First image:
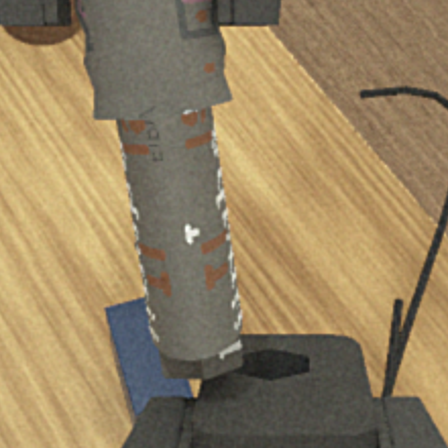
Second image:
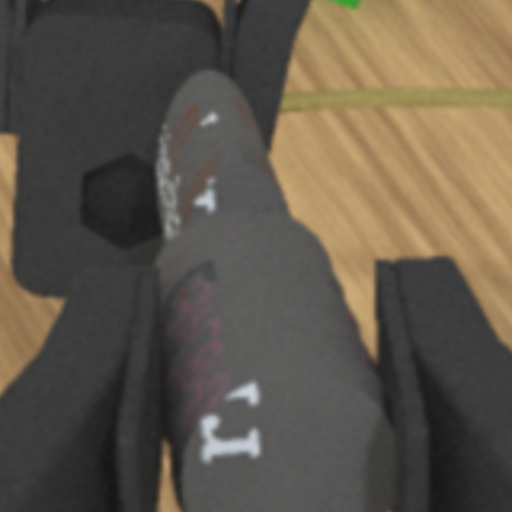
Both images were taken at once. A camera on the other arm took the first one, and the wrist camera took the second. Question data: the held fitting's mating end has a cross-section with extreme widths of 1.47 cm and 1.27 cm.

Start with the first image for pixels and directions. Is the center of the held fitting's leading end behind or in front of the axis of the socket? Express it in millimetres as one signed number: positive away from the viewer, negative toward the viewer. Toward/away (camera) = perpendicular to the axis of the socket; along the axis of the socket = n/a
-7
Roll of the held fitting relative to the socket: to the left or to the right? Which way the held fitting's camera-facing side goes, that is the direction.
Right
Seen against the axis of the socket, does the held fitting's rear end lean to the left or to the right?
Left
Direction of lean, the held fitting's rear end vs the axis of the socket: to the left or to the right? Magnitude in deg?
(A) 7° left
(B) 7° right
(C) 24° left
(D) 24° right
A
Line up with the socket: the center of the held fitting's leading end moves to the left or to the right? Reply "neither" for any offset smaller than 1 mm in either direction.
Right
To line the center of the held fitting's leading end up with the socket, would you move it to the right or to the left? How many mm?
Right, 11 mm
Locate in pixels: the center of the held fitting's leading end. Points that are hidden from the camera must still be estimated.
x=202, y=364
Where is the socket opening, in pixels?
x=270, y=363
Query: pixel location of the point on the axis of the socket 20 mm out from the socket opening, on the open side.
x=270, y=248
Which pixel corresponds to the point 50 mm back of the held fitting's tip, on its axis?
x=154, y=49
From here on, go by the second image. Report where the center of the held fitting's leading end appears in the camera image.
x=206, y=166
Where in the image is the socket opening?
x=127, y=202
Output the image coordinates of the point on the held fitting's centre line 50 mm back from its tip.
x=252, y=335
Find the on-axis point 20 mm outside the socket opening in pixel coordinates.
x=115, y=261
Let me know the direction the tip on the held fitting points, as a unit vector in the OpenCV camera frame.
[-0.13, -0.23, 0.97]
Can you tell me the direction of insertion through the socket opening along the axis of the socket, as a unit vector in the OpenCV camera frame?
[0.00, -0.23, 0.97]
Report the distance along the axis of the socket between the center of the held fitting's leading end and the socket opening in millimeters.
3 mm
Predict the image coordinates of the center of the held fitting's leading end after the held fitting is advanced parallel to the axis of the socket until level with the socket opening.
x=207, y=159
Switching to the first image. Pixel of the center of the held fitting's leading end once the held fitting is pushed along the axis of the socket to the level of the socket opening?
x=203, y=380
